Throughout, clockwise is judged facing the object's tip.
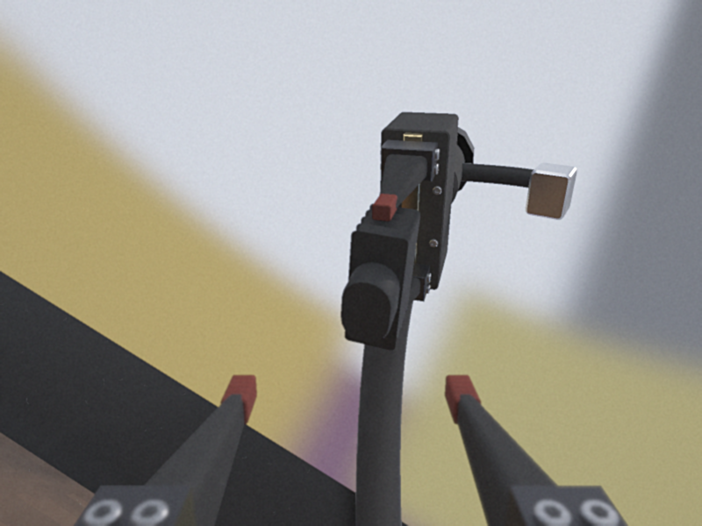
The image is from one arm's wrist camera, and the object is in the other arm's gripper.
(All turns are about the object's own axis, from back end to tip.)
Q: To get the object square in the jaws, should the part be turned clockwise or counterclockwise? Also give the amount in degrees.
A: counterclockwise, 5 degrees
